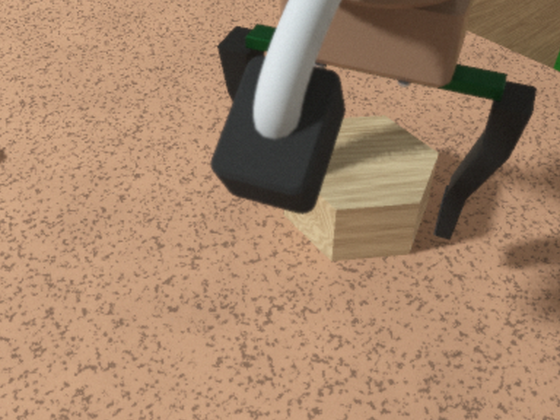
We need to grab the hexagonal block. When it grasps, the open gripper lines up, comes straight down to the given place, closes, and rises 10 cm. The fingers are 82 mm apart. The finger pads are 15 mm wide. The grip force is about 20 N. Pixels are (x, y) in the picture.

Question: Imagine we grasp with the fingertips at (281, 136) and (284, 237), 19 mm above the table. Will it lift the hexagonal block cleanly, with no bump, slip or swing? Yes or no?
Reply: No
